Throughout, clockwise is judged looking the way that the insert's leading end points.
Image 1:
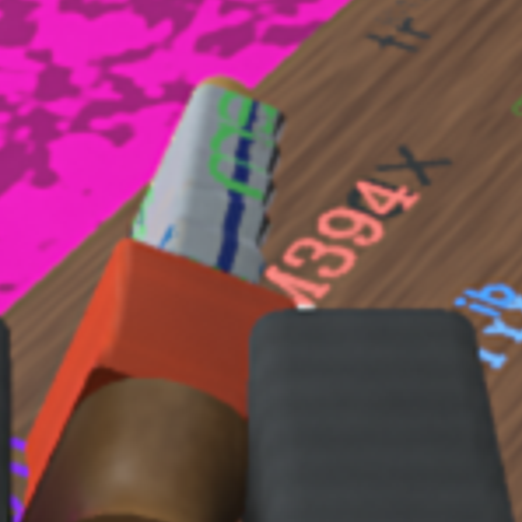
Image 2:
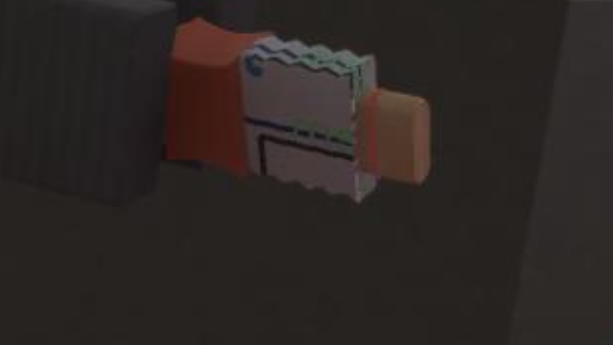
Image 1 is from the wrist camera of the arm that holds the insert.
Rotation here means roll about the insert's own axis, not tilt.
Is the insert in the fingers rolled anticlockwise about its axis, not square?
no

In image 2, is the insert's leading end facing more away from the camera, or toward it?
toward
